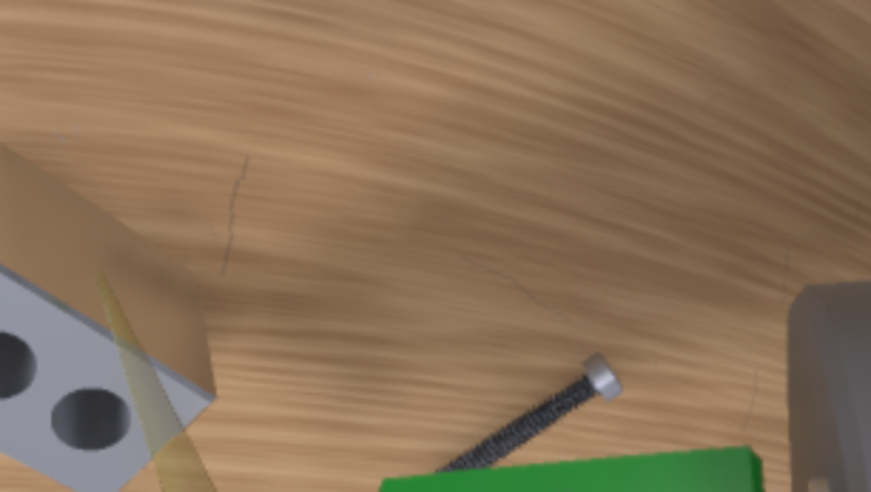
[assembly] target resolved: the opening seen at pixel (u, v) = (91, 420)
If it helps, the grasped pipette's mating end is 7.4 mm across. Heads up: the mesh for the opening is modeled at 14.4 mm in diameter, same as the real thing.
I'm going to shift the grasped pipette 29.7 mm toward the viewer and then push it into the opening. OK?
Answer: Not yet. That move goes the wrong way. Swing the grasped pipette's tail end 17.2 degrees to the left and 19.7 degrees toward the viewer, pivoting on its leading end. Shift the grasped pipette 29.7 mm away from the viewer. Then guide it straight in.
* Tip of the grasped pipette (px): (99, 274)
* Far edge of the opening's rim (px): (91, 450)
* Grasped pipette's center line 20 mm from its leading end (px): (140, 374)
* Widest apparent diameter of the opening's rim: 81 px
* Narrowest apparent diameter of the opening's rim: 63 px
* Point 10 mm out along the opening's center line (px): (91, 457)

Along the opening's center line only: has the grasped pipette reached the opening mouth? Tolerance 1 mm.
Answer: Yes
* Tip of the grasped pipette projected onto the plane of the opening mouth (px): (99, 273)
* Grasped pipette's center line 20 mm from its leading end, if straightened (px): (99, 346)
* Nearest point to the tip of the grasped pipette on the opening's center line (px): (91, 421)
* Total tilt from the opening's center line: 25.9 degrees
